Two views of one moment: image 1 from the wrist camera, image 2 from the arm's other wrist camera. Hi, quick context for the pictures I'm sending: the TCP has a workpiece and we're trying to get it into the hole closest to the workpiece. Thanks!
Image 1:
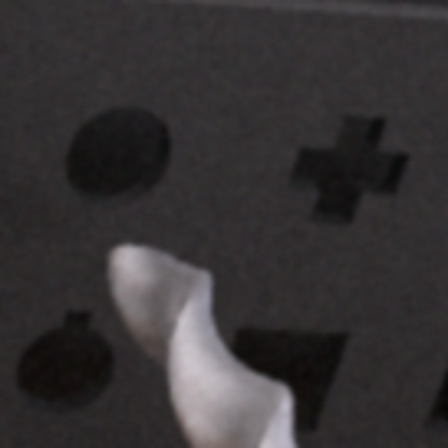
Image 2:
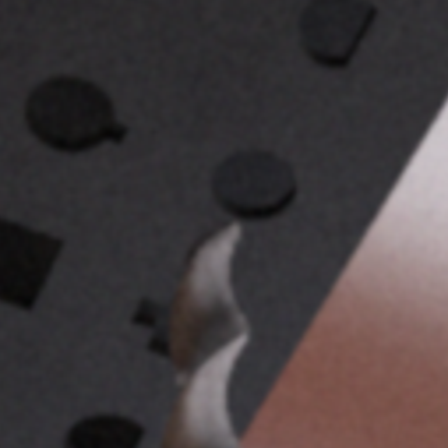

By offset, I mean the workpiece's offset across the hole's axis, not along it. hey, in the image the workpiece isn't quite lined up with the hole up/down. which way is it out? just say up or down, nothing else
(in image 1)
down
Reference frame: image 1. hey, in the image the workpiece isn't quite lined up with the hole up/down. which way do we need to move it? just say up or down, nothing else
up
